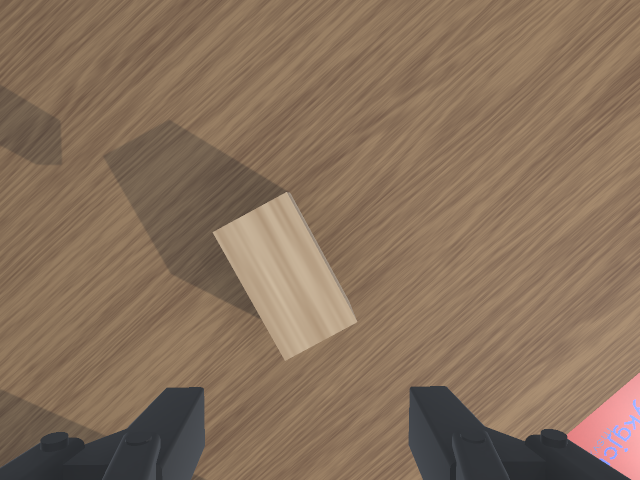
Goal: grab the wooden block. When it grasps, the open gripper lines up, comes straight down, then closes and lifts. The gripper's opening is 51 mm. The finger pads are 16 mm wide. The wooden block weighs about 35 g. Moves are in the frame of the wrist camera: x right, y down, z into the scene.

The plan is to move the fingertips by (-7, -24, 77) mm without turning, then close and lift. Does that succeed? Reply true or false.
true

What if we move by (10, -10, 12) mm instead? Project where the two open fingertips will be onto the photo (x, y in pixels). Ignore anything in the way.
(251, 364) and (437, 363)

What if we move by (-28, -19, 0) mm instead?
(92, 342) and (298, 341)

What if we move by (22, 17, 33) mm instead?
(299, 433) and (461, 432)

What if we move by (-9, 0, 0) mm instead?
(170, 417) and (374, 416)

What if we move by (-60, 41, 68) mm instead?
(90, 460) and (223, 459)

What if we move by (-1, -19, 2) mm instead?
(202, 339) and (403, 339)

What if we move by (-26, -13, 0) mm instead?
(99, 364) and (304, 364)
